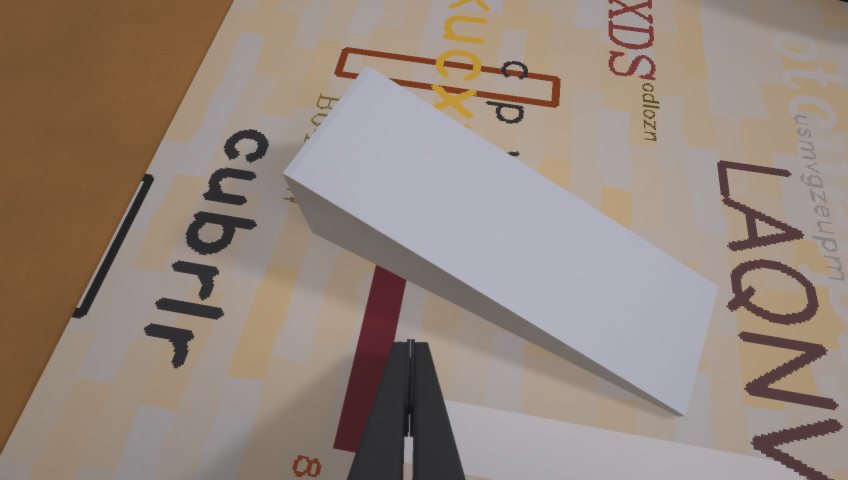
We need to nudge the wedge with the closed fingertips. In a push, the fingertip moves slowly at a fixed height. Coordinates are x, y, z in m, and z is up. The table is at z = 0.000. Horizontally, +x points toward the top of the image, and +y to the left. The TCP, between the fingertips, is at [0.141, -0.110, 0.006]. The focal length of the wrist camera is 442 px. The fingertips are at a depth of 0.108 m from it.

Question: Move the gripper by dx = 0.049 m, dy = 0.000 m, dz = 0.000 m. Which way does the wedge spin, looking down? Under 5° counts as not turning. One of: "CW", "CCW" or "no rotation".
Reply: CW

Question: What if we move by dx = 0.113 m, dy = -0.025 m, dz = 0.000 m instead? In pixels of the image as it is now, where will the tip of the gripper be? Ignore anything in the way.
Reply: [486, 26]

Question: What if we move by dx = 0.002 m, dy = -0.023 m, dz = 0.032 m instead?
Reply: [538, 311]
